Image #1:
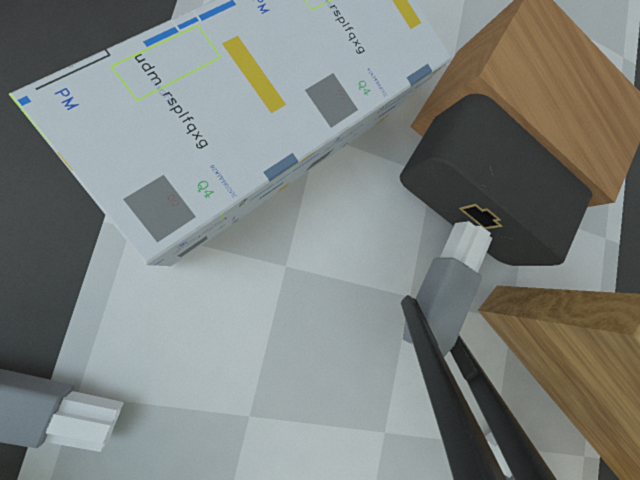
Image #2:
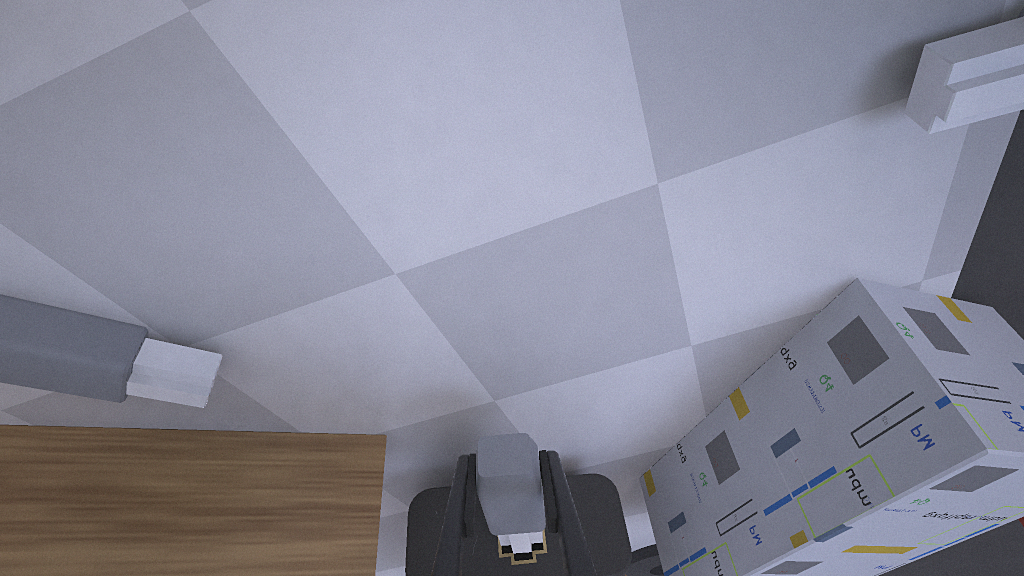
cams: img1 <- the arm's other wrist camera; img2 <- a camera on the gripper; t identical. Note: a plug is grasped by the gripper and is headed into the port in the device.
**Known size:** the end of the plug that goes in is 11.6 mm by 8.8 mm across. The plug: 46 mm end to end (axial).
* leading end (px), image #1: (473, 230)
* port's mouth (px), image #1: (480, 216)
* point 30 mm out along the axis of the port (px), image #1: (444, 287)
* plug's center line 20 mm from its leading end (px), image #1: (452, 279)
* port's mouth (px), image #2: (521, 539)
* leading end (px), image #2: (521, 532)
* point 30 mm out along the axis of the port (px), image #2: (521, 496)
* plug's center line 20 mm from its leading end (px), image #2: (515, 503)
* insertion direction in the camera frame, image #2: [0.01, 0.69, 0.72]
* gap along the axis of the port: 5.9 mm
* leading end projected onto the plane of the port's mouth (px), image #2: (521, 539)
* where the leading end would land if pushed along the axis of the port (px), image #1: (480, 217)
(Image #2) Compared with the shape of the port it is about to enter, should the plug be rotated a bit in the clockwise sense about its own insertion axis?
No
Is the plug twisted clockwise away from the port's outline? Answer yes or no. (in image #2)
Yes
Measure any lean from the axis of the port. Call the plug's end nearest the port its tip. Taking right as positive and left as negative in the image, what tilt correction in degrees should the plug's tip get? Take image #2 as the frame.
-4.5°
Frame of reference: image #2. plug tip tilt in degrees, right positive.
4.5
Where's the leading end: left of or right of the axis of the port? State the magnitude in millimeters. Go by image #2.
0.1 mm left
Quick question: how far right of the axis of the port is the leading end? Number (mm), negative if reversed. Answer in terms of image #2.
-0.1
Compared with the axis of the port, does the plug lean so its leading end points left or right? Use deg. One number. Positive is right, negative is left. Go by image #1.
-3.3
